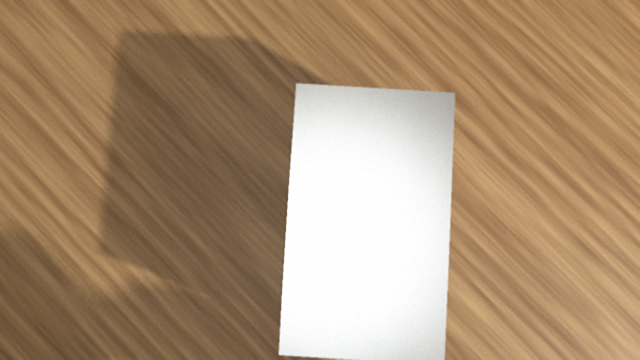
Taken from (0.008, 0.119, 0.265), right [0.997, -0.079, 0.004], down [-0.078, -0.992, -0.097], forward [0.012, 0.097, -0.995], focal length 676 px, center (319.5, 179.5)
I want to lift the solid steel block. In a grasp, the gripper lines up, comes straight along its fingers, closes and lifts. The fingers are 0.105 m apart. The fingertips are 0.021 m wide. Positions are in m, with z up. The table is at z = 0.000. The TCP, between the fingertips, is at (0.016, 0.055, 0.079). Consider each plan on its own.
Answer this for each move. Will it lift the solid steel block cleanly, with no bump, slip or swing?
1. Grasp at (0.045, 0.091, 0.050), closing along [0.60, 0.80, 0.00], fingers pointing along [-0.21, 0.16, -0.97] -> No.
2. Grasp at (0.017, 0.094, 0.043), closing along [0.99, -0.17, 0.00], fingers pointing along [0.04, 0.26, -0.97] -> No.
